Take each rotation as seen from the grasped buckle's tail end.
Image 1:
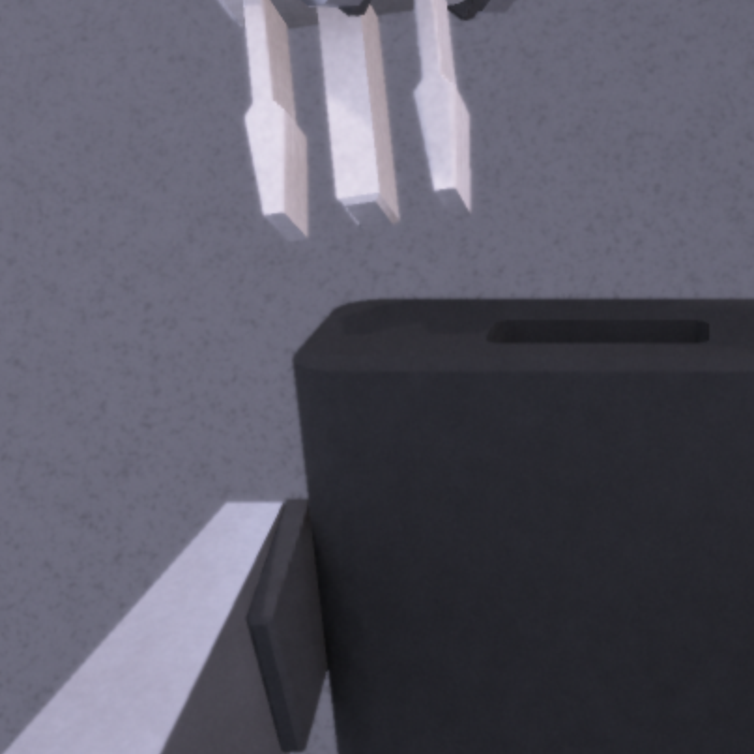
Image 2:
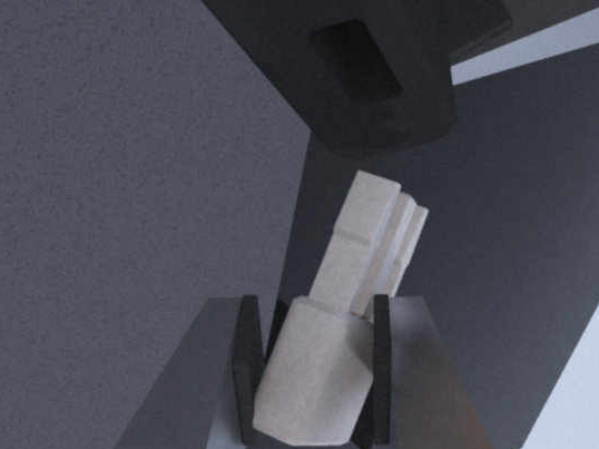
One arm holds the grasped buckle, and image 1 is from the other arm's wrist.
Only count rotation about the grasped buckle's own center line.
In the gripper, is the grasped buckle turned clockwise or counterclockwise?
counterclockwise
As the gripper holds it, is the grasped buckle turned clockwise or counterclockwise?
counterclockwise
